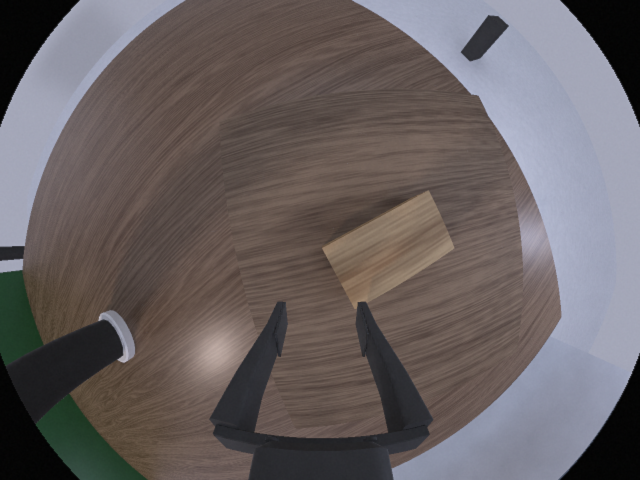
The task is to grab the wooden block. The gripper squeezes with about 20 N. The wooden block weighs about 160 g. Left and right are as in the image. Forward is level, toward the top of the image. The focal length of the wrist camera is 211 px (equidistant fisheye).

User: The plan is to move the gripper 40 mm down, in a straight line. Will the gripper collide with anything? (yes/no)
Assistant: yes

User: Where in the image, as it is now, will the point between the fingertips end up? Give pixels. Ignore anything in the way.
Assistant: (321, 299)

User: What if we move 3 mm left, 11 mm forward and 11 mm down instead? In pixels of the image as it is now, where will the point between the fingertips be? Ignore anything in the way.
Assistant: (317, 296)

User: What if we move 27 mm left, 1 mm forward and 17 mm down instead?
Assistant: (290, 305)

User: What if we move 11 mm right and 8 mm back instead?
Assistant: (335, 322)

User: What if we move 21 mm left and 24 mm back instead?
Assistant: (295, 340)

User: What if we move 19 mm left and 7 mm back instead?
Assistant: (297, 322)

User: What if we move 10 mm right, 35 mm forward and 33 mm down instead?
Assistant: (332, 263)

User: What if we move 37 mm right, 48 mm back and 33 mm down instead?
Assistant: (358, 345)

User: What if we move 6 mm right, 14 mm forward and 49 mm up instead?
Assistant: (333, 322)
